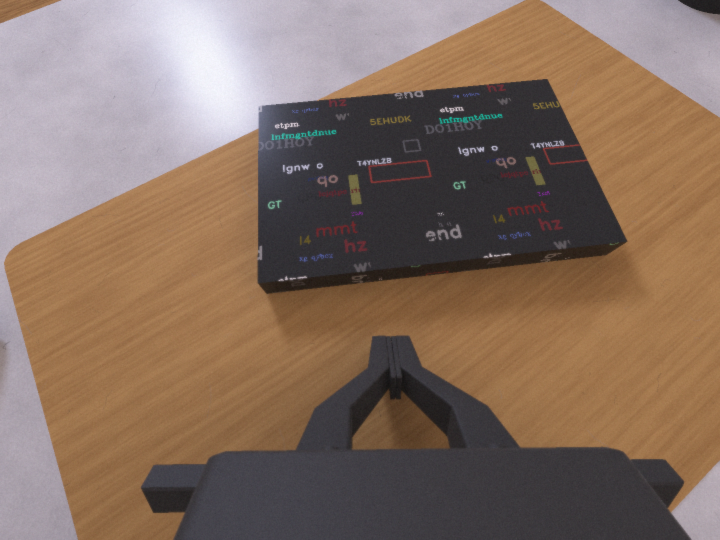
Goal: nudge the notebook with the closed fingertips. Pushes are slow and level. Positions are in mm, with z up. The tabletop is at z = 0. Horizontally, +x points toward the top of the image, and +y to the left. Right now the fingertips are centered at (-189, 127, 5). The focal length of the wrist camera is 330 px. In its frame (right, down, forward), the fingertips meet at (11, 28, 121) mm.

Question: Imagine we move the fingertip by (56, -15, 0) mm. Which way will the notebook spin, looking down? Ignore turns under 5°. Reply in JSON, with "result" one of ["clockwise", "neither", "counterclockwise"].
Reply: {"result": "neither"}

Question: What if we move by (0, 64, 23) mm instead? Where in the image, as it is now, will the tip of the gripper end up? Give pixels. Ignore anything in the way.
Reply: (184, 333)

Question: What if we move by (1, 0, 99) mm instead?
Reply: (469, 144)
